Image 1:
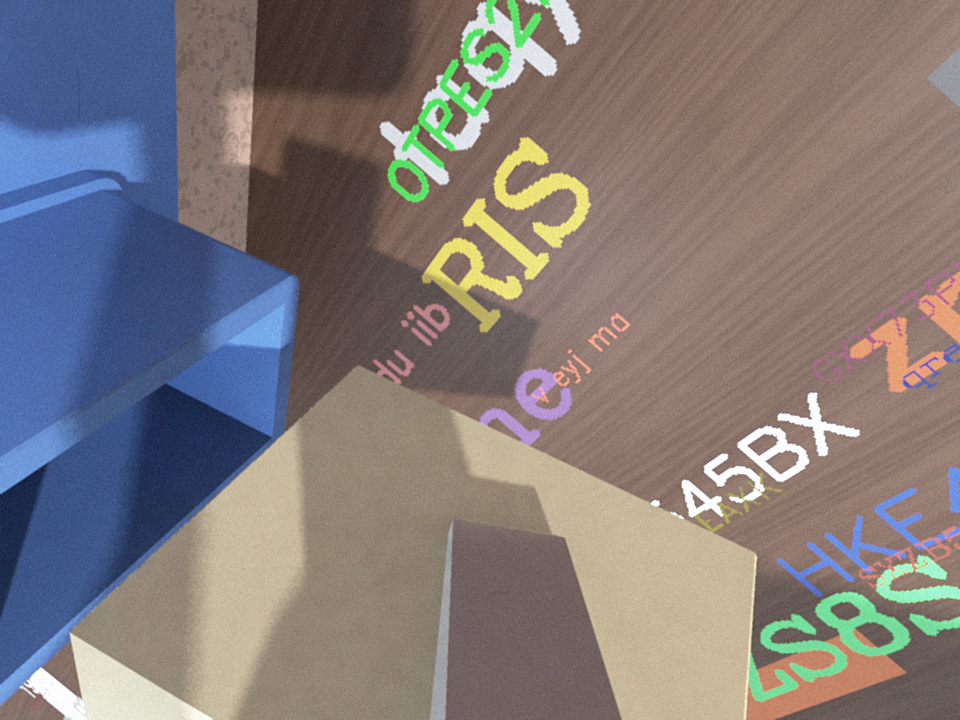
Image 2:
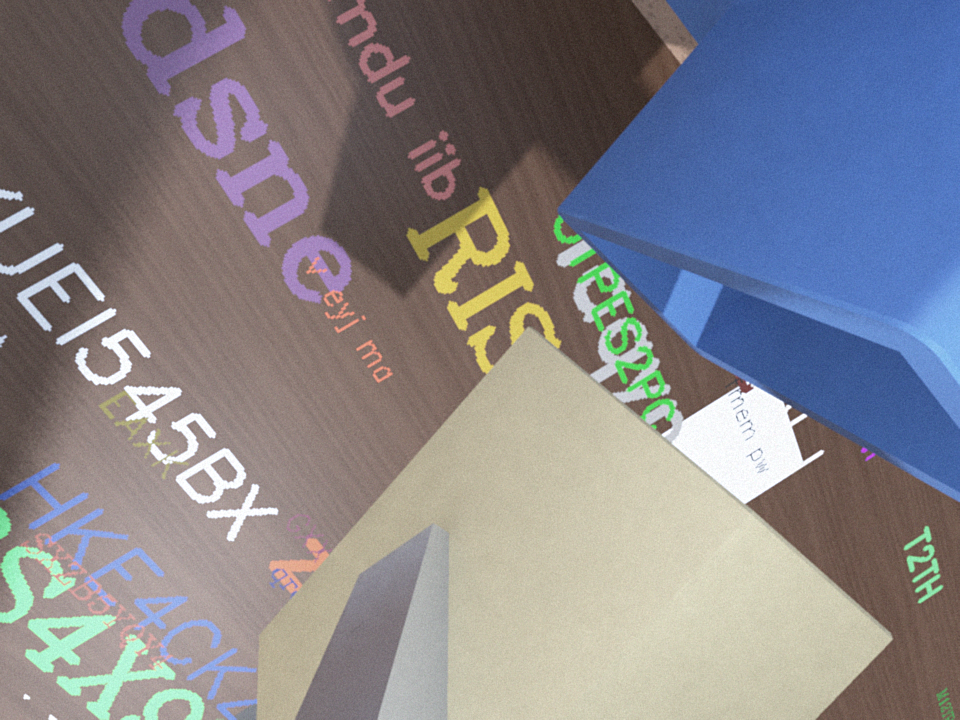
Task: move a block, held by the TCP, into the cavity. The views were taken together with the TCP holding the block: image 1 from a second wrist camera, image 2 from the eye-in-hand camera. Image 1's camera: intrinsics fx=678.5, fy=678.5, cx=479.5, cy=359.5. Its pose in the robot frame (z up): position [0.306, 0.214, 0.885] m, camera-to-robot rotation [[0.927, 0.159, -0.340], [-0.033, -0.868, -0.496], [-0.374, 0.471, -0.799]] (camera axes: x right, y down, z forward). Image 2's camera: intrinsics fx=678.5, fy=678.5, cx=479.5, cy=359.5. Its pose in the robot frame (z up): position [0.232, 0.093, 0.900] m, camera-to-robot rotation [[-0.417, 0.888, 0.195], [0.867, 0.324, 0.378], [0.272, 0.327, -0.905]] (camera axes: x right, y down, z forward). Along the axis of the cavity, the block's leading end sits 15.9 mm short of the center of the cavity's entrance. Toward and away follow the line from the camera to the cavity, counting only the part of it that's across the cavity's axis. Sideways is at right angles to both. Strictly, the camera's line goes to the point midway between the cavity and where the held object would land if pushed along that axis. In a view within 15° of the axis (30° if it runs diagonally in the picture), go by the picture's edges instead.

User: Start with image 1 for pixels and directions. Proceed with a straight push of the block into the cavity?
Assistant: Yes. It's lined up and straight, so push it straight in.
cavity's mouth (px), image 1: (152, 476)
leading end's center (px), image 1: (243, 528)
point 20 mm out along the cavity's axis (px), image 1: (270, 539)
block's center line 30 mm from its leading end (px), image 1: (436, 633)
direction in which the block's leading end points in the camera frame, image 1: [-0.90, -0.41, 0.18]
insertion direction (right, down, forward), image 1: [-0.90, -0.41, 0.18]
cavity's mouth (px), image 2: (757, 348)
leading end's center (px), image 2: (671, 446)
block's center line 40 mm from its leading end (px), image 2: (461, 677)
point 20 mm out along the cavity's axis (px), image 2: (647, 468)
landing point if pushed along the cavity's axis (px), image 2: (759, 349)
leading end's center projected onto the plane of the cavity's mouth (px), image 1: (149, 478)

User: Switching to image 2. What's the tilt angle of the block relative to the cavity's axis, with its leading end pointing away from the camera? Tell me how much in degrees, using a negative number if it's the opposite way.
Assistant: 0.0

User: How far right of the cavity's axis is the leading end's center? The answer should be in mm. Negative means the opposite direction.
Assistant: 0
